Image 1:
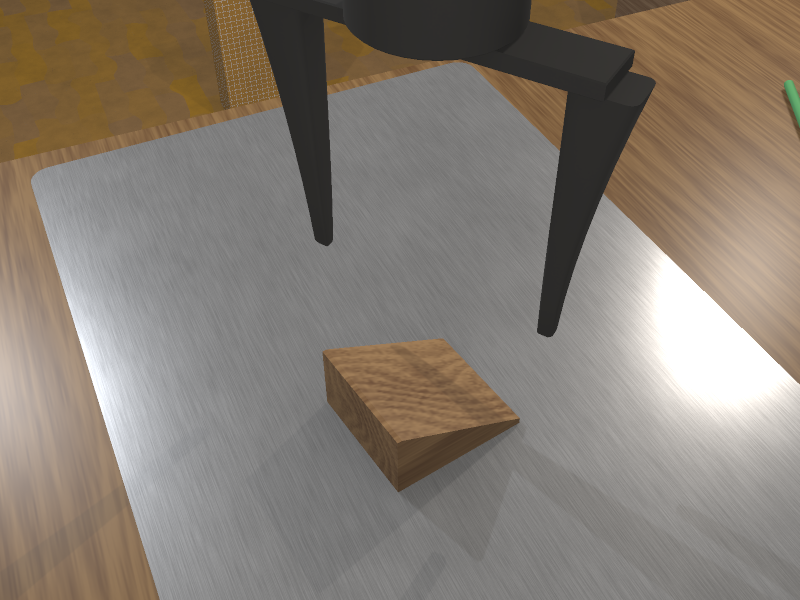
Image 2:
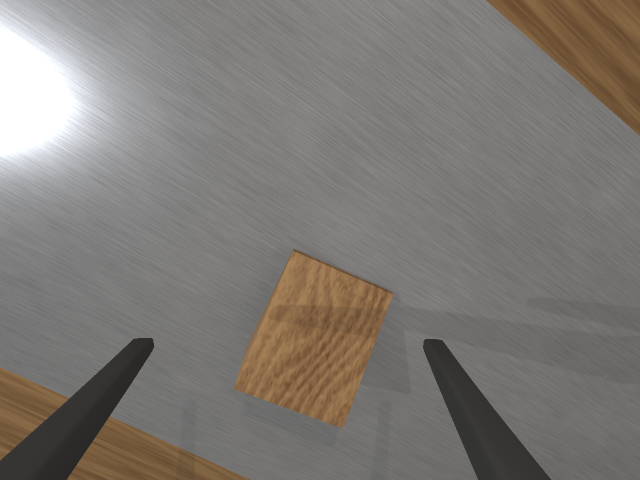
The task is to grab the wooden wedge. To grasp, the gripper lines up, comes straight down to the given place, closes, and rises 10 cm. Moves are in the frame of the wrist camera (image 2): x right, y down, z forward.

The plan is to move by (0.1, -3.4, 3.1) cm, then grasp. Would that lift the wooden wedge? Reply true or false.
false

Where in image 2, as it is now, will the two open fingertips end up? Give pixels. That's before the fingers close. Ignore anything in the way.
(191, 243) and (404, 244)

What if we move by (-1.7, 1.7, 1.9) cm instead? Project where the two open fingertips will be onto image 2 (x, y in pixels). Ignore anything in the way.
(135, 370) and (367, 370)

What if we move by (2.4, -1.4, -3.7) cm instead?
(178, 331) and (572, 332)
